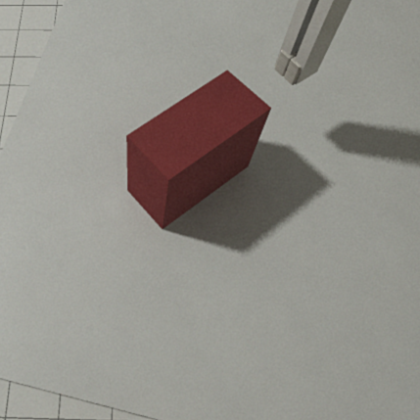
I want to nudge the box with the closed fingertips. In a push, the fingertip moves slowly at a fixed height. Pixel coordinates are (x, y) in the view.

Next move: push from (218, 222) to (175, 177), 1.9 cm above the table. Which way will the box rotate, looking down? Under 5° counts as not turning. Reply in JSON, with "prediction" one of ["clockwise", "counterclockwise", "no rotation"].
{"prediction": "clockwise"}
